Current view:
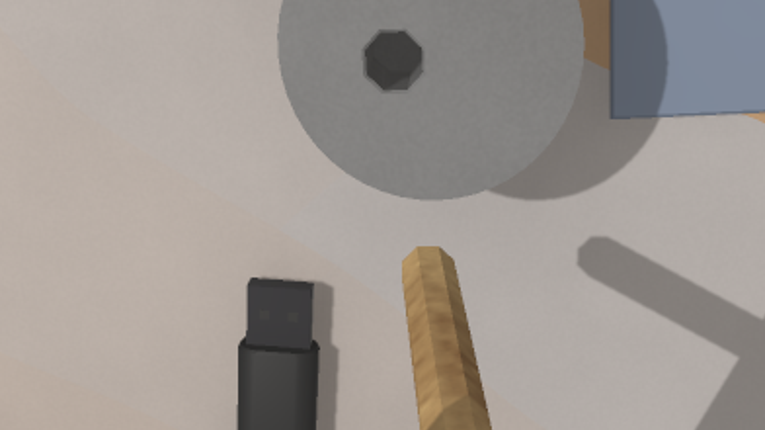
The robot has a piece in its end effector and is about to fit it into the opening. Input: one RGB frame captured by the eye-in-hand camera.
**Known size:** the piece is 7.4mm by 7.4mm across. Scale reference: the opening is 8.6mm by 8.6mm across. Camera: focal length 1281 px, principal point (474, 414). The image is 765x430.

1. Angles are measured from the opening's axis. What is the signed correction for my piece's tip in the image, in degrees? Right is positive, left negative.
5°

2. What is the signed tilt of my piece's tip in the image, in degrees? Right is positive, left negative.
-5°

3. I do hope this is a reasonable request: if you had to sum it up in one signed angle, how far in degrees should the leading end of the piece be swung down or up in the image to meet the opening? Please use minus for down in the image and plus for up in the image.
-4°

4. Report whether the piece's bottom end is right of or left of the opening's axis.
Right

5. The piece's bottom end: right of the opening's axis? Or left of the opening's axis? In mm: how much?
Right, 5.2 mm

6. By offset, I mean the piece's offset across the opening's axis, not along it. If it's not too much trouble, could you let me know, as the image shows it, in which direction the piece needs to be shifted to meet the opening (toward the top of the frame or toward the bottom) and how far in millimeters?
Toward the top of the frame, 25.7 mm

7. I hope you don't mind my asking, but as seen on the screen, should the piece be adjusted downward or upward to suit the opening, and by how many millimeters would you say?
Upward, 25.7 mm
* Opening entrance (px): (394, 61)
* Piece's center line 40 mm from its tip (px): (449, 395)
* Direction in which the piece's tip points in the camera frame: [-0.09, -0.46, 0.88]
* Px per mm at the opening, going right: 6.6
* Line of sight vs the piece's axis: 21°
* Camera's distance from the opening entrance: 20.0 cm

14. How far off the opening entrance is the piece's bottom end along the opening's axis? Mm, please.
Can't tell exactly when looking along the axis: about 10 to 31 mm. A look from the side would settle it.
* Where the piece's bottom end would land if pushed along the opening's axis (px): (431, 228)
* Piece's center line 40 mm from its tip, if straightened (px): (419, 374)
